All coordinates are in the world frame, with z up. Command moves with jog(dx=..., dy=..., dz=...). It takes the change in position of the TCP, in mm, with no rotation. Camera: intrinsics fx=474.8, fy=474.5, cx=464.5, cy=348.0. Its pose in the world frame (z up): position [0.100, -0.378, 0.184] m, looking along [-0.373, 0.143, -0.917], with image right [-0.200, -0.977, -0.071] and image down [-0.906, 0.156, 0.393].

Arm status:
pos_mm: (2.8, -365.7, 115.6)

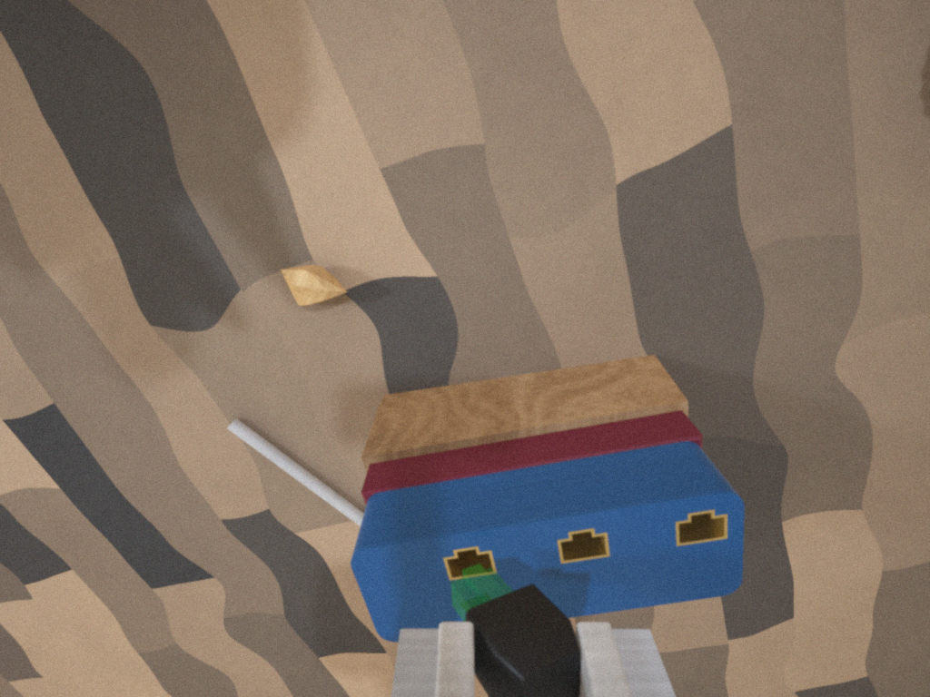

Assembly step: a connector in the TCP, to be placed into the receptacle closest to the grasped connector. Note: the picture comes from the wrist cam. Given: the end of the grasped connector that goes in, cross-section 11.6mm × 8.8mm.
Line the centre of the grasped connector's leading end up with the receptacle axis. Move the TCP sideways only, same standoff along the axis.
jog(dx=-5.1, dy=1.3, dz=0.1)
